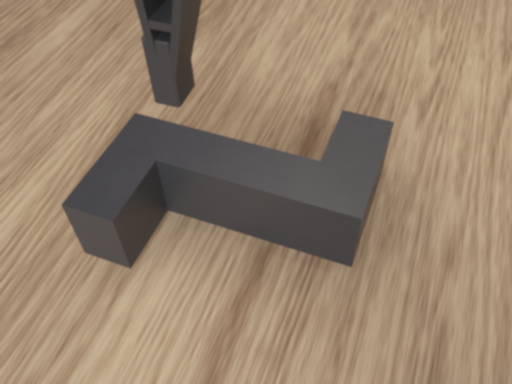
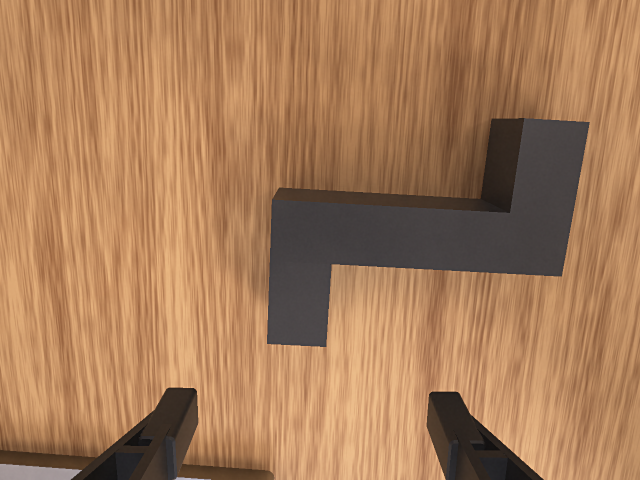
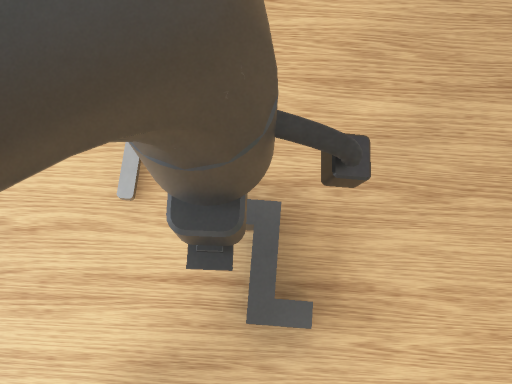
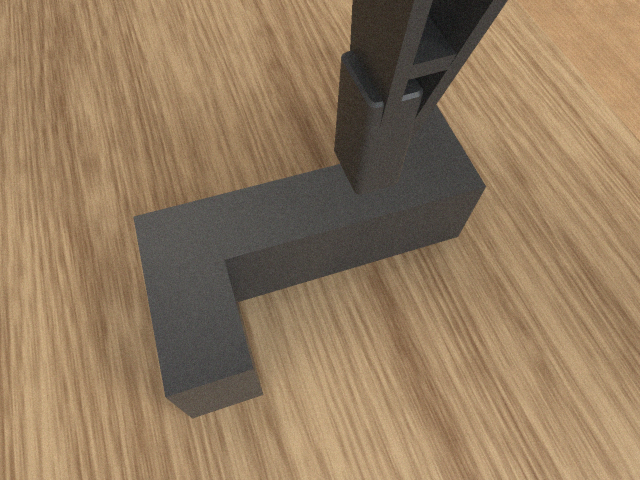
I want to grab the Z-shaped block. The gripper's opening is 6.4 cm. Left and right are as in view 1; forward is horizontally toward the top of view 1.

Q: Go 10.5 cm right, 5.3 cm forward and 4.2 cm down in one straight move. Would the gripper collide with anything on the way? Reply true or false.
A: false
